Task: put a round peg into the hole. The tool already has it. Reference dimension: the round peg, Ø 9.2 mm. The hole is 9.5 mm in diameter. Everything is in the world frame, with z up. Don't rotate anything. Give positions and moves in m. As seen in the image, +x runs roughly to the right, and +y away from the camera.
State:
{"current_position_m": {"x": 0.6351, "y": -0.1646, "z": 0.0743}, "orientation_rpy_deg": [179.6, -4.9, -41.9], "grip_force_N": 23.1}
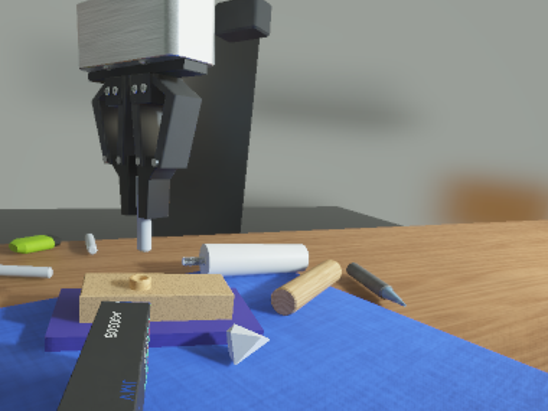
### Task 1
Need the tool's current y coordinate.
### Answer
-0.1646
